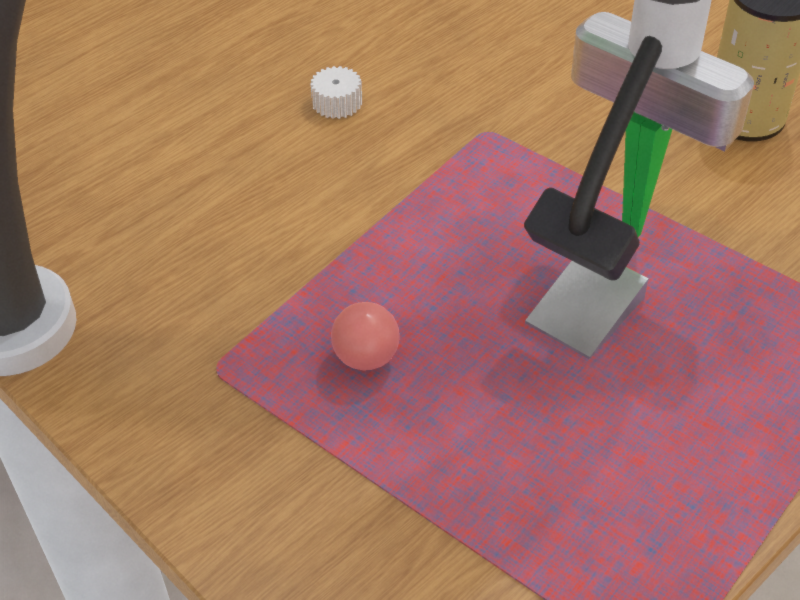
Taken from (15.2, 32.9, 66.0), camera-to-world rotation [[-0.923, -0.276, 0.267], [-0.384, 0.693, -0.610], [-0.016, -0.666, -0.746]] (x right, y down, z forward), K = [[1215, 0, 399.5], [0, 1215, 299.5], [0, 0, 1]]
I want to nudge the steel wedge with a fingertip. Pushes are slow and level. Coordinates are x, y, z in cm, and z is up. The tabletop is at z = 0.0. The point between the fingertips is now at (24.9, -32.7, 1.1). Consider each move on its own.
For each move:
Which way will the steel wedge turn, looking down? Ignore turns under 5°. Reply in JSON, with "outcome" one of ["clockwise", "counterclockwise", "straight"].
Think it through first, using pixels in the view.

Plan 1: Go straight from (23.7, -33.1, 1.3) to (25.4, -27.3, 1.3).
Center of mass: (593, 296)
Path: (648, 232) to (604, 279)
The line of the push goes through the center of mass.
That leaves almost no lever to turn it.
Answer: {"outcome": "straight"}

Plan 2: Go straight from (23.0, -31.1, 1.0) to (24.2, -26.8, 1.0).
Center of mass: (593, 296)
Path: (650, 256) to (618, 291)
Looking along the push, its line passes 1.3 cm left of the center of mass.
Pushing on the left turns it clockwise.
Answer: {"outcome": "clockwise"}
